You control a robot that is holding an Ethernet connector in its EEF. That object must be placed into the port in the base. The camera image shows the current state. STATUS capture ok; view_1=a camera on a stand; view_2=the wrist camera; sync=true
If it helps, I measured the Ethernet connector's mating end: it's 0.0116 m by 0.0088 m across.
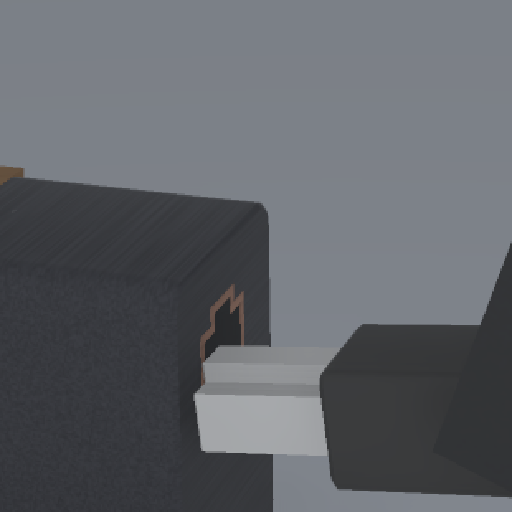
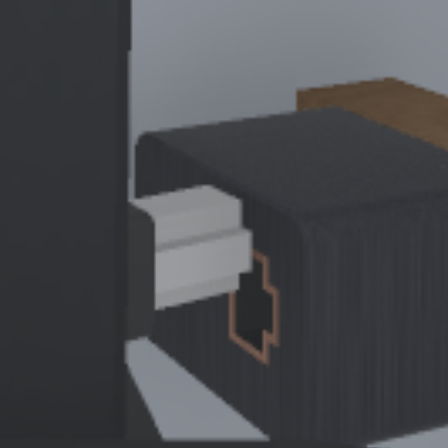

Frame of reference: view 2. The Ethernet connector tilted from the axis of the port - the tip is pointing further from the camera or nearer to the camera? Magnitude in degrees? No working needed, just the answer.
further, 7 deg
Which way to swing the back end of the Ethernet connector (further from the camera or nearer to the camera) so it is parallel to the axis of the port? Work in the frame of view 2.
further
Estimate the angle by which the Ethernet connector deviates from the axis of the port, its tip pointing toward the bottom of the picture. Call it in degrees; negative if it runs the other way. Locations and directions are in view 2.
-2
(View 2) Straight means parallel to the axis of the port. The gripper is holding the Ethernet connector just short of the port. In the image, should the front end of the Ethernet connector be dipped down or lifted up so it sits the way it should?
down
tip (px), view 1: (216,400)
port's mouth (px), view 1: (223,349)
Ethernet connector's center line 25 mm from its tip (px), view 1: (436,407)
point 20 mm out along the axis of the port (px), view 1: (394,373)
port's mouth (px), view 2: (248,298)
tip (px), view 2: (224,236)
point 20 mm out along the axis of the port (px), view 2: (104,325)
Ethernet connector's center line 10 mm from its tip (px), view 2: (159,250)
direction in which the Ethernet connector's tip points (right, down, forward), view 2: [0.89, -0.09, 0.46]
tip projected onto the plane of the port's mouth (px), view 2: (237,234)
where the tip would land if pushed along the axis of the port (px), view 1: (199,398)
